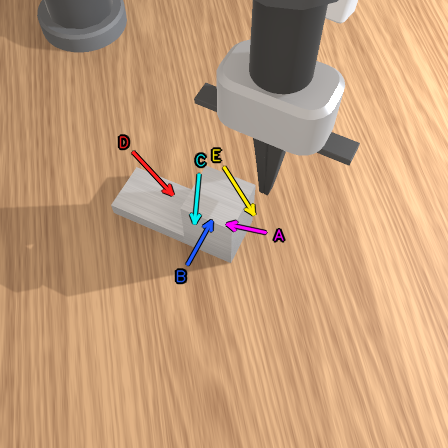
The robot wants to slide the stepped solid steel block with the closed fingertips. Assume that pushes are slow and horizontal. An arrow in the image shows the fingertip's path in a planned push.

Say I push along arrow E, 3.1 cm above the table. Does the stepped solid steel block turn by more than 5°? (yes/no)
yes
